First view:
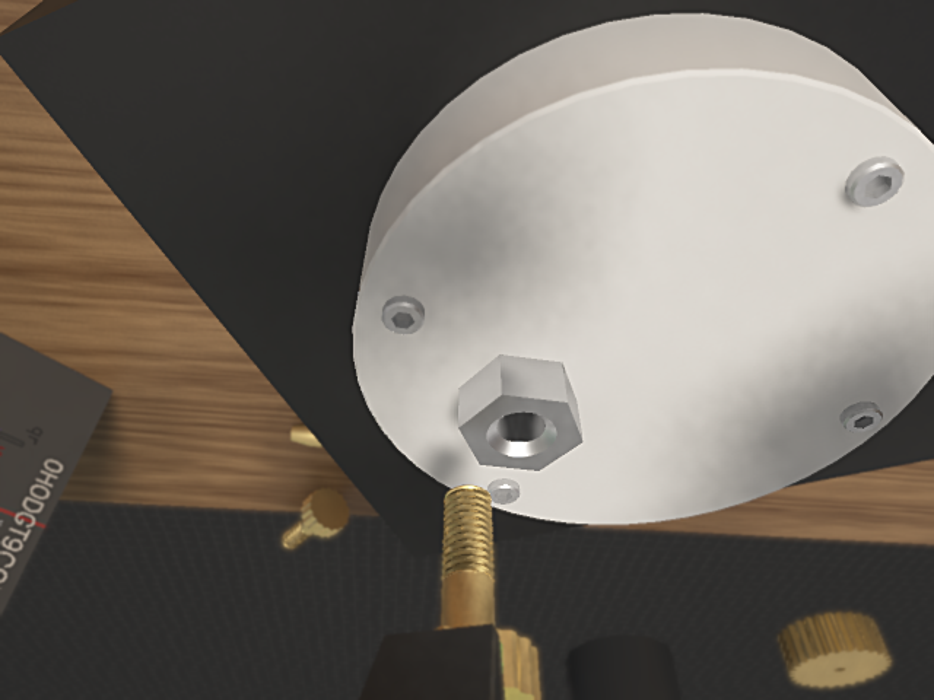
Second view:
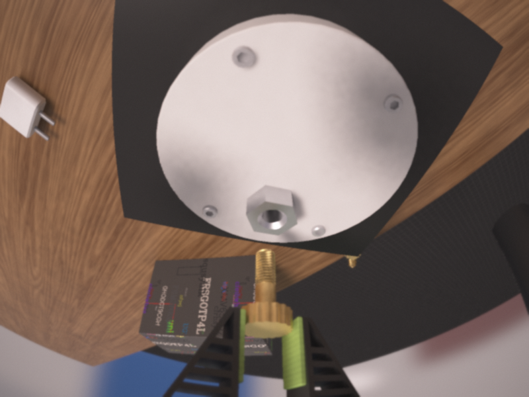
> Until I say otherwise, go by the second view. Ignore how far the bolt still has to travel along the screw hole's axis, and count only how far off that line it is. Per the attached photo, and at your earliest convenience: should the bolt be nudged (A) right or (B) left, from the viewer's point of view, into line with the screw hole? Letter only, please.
A
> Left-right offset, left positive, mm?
3 mm
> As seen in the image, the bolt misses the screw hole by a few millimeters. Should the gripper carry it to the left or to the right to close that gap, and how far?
To the right, 3 mm
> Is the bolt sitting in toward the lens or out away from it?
out
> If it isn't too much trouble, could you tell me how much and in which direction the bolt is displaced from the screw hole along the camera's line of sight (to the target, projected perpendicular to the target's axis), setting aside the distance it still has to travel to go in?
9 mm away from the camera
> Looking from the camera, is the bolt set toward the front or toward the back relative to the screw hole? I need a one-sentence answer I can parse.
It is set toward the back.
